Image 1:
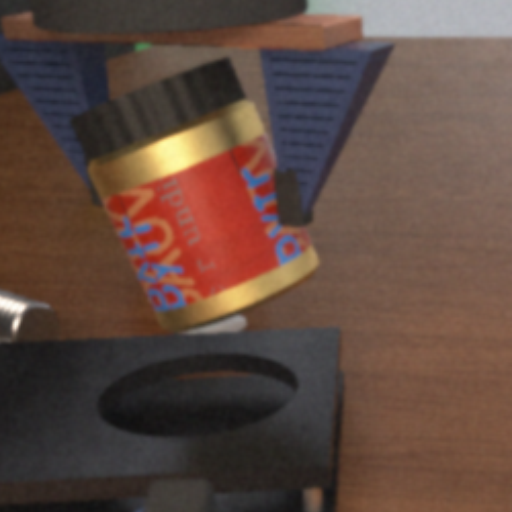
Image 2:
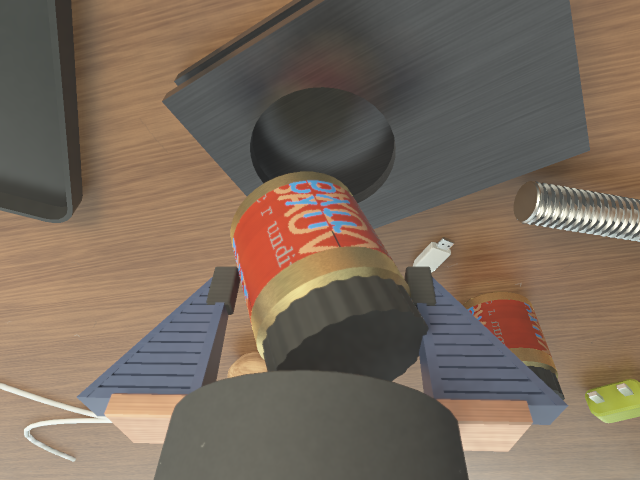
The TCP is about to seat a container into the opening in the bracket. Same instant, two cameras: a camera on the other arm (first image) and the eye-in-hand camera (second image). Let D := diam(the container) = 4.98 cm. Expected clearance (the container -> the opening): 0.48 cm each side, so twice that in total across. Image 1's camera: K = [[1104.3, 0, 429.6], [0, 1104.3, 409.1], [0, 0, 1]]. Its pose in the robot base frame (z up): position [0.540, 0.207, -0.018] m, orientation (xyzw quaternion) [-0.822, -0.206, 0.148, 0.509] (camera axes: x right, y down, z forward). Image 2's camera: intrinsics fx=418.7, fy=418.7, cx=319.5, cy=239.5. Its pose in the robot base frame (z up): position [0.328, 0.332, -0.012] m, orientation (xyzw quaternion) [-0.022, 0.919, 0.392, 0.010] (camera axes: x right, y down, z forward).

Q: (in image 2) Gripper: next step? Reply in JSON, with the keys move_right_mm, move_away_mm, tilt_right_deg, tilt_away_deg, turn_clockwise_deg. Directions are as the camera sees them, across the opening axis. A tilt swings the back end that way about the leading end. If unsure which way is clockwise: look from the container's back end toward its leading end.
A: {"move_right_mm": 9.0, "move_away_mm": -13.9, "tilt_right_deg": -20, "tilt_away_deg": 5, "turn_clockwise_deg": 0}
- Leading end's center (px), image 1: (243, 299)
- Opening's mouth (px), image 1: (199, 392)
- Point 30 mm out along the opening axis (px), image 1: (186, 297)
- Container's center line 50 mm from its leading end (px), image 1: (171, 135)
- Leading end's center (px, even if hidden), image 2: (294, 223)
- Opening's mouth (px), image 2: (322, 156)
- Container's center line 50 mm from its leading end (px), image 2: (337, 325)
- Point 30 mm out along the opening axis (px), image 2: (319, 205)
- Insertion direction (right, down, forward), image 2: [0.04, -0.72, 0.69]
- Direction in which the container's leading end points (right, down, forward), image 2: [-0.31, -0.65, 0.69]
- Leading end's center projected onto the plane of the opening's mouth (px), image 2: (298, 181)
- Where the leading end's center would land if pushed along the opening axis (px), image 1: (252, 380)
